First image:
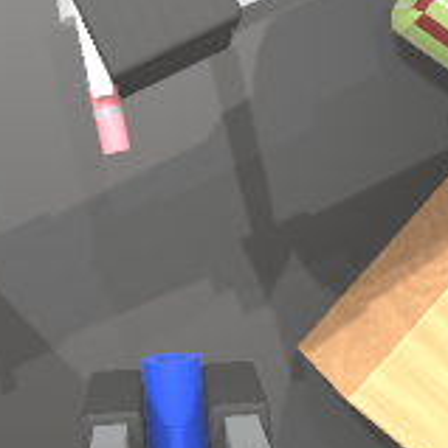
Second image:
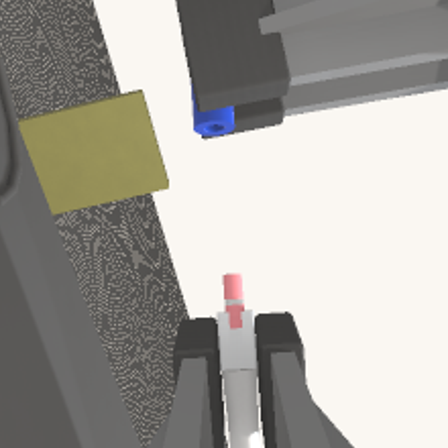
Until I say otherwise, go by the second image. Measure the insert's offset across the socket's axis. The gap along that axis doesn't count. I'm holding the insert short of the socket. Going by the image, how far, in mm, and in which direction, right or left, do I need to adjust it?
1.4 mm, left
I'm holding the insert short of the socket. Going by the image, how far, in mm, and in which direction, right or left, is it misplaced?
1.4 mm, right
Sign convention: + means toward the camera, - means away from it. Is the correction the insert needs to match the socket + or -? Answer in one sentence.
The correction is +.
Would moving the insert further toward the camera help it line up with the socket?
Yes
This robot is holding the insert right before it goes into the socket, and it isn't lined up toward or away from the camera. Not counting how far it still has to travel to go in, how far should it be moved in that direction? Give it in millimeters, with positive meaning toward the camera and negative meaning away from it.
+4.9 mm
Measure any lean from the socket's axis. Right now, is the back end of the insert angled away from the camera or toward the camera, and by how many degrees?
Away from the camera, 8.0 degrees
